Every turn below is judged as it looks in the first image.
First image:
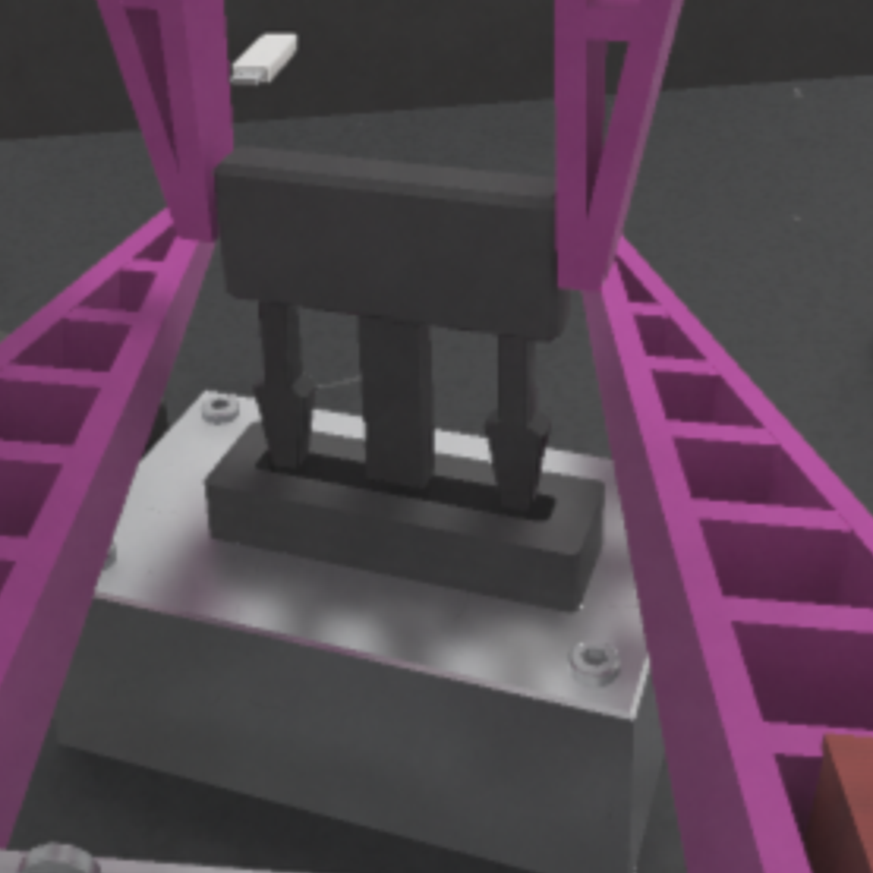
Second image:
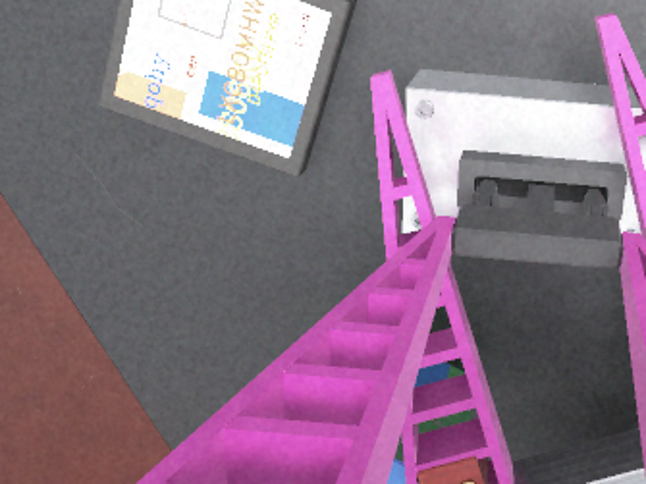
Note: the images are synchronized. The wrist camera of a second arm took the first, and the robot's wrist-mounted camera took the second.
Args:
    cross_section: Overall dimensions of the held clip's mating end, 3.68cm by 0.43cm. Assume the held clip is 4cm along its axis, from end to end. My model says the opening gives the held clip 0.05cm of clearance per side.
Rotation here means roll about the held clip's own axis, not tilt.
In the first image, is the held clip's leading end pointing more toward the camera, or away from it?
Away

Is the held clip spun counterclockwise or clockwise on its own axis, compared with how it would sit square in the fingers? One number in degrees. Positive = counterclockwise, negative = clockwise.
0
